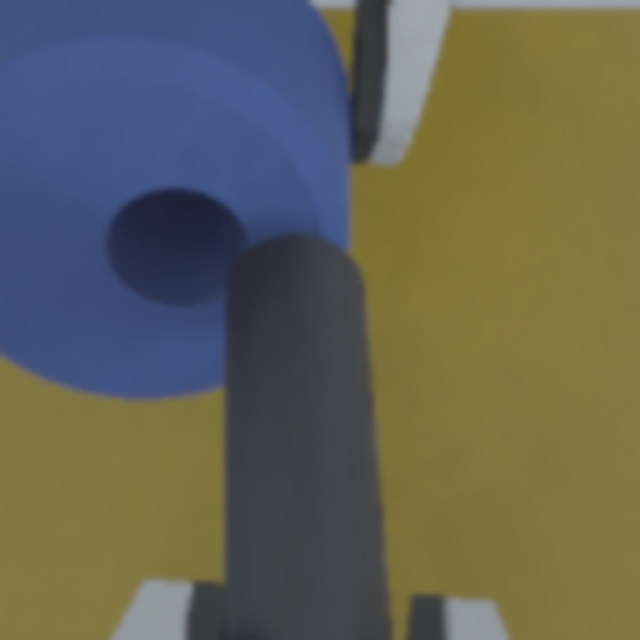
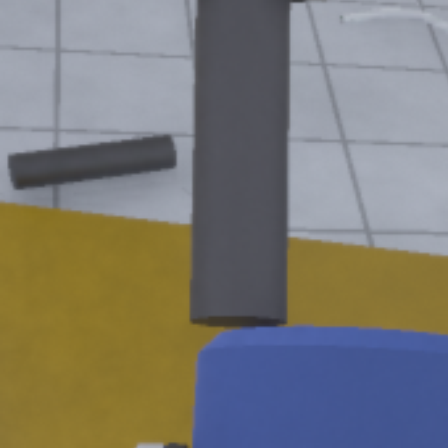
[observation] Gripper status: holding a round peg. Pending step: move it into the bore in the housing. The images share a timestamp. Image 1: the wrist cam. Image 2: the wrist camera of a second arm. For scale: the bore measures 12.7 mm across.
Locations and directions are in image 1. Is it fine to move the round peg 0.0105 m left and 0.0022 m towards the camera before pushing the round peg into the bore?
Not yet. Tilt the round peg's tail end 2° left, pivoting on its leading end. Then make that move, and slide it straight in.
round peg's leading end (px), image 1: (295, 291)
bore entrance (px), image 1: (177, 248)
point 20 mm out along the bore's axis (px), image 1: (162, 391)
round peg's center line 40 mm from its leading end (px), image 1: (307, 616)
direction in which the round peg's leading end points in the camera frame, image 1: [-0.03, -0.63, 0.77]
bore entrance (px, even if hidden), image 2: (320, 341)
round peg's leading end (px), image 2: (238, 322)
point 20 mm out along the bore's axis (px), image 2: (327, 184)
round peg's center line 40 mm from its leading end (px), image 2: (243, 17)
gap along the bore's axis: 0.0022 m
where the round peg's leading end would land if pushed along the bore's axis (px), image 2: (237, 339)
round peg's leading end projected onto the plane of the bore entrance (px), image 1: (295, 276)
